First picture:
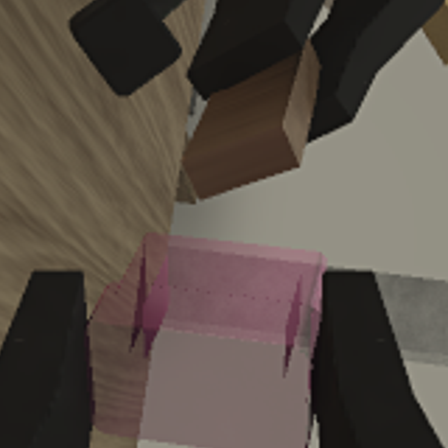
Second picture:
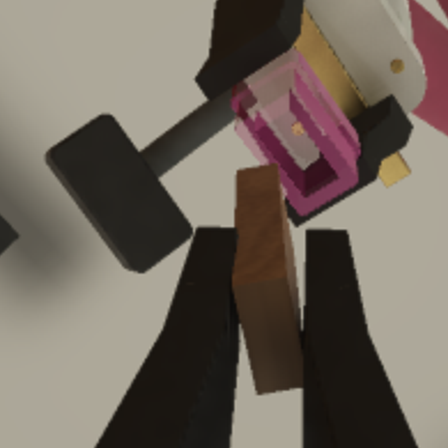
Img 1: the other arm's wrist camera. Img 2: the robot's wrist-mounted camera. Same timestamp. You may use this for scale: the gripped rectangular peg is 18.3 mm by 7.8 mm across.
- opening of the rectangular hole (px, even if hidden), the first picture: (233, 288)
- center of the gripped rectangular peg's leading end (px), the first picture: (240, 163)
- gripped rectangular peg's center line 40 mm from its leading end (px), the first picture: (268, 81)
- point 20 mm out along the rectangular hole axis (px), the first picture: (259, 217)
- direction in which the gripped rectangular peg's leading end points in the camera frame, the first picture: [-0.14, 0.46, -0.87]
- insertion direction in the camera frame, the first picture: [-0.20, 0.53, -0.82]
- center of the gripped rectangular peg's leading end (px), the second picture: (265, 210)
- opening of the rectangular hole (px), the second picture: (297, 155)
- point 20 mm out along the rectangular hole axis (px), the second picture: (299, 196)
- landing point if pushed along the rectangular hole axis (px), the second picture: (267, 149)
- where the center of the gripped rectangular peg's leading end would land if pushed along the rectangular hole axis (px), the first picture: (200, 257)
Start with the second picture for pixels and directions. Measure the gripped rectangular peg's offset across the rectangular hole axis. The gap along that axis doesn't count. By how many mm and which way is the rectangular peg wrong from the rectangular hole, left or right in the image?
6.6 mm left
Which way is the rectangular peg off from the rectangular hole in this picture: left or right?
left
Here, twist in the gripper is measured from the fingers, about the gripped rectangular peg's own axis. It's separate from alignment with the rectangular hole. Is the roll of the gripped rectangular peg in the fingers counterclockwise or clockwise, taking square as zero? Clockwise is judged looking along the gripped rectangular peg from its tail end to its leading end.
counterclockwise
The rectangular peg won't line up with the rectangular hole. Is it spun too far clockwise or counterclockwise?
It's spun 24° too far clockwise.
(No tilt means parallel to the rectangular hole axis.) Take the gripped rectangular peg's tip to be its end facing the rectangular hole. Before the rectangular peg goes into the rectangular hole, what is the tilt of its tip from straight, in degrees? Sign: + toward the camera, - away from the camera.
-6°
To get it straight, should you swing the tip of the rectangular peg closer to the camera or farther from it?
closer
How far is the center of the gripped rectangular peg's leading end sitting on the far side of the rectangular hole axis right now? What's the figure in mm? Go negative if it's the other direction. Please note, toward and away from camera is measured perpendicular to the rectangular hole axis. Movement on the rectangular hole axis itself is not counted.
-1.5
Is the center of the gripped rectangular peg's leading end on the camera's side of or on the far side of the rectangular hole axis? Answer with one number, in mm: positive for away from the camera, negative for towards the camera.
-1.5
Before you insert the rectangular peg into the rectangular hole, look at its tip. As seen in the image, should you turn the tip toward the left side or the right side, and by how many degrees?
The right side, 2 degrees
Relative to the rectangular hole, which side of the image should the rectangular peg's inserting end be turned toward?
Right
